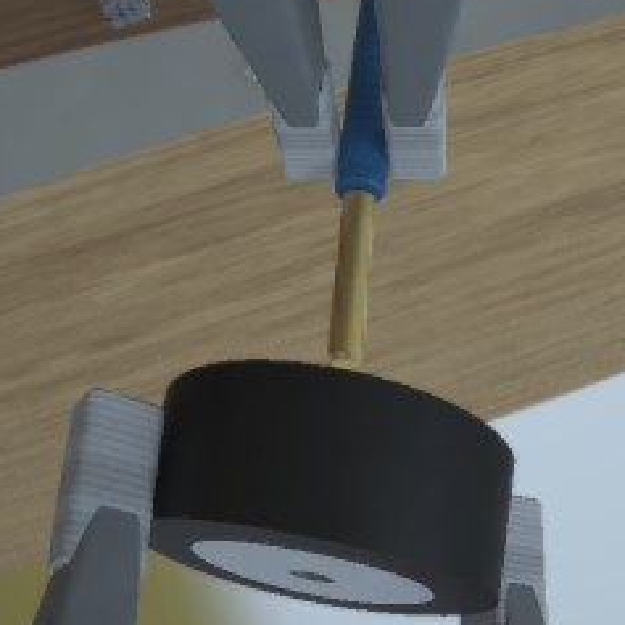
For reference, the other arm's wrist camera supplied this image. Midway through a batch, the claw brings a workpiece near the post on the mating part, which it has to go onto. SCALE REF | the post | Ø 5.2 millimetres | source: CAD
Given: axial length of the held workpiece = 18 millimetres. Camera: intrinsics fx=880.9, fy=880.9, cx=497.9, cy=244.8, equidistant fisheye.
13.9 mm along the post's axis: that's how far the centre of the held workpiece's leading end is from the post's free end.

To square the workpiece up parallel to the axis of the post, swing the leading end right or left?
left
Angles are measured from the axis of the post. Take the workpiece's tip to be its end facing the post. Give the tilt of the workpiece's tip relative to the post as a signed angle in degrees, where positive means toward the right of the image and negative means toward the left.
+6.7°
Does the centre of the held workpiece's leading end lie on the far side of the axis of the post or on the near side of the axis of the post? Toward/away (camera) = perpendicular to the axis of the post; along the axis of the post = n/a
near side
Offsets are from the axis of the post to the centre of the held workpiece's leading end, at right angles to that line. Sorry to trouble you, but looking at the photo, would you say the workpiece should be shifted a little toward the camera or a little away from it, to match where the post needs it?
away
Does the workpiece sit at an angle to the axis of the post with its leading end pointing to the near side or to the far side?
far side
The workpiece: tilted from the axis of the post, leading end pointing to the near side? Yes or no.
no
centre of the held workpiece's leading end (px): [339, 435]
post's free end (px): [344, 364]
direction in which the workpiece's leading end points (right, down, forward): [0.11, -0.83, 0.54]
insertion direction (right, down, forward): [0.00, -0.87, 0.50]
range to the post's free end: 12.5 cm
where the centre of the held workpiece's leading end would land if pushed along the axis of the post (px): [347, 333]
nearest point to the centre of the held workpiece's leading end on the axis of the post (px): [336, 459]
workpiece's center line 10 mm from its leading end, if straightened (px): [333, 514]
